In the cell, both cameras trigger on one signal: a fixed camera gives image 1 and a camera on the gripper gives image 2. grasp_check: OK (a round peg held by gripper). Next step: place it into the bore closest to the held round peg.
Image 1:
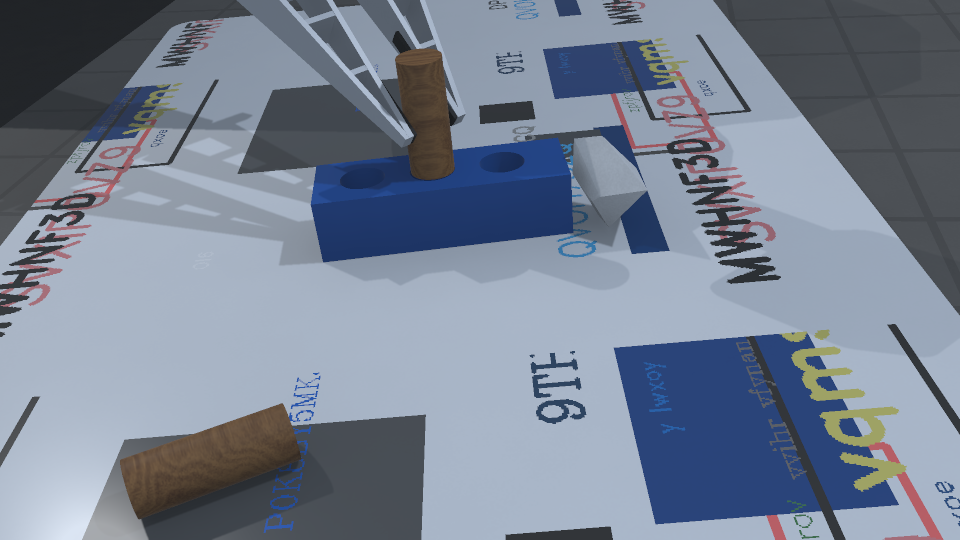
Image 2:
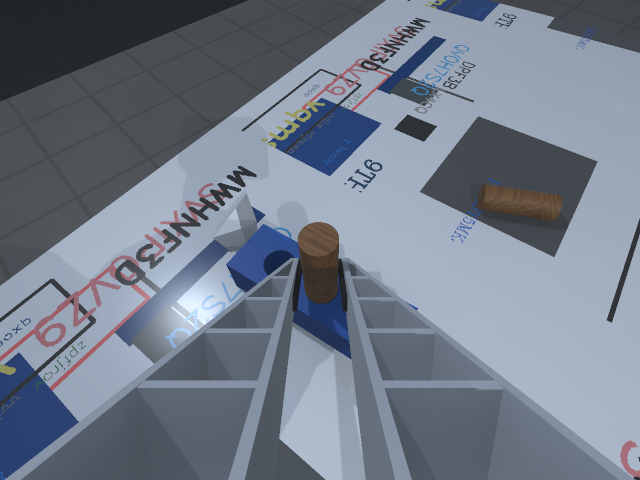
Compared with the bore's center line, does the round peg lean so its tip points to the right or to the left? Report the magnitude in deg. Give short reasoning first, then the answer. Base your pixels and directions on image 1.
Tip at (432,169)
30 mm back along its center line: (422,86)
If it were straight, that would be at (422,86)
The difference has a component of 0.1 px to the right
At about 3.11 px/mm, that's 0.1 / 3.11 = 0.0 mm
Its top leans asin(0.0 / 30) = 0° that way
=> 0°
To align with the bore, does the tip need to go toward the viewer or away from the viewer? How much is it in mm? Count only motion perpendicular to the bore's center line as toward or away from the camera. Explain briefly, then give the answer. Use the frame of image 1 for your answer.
Image 1: tip at (432,169), bore at (432,170)
Image 2: tip at (321,288), bore at (321,288)
Let g be the gap along the axis, d the offset away from image 1's camera, and s the offset to the right in image 1
s ≈ 0.2 mm
In image 1 it looks 0.2 mm out along the axis: 0.89 g + 0.45 d = 0.2
In image 2 it looks 0.1 mm out along the axis: 0.44 g - 0.74 d + 0.51 s = 0.1
Solving: g = 0.2 mm, d = 0.1 mm
=> Toward, 0.1 mm
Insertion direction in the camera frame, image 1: [0.09, 0.83, 0.55]
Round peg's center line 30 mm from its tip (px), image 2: (319,253)
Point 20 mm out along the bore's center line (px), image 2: (320,266)
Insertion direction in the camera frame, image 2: [0.03, 0.56, 0.83]
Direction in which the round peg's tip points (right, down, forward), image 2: [0.03, 0.56, 0.83]
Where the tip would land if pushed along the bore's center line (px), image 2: (321,288)
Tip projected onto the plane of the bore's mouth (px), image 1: (432,169)
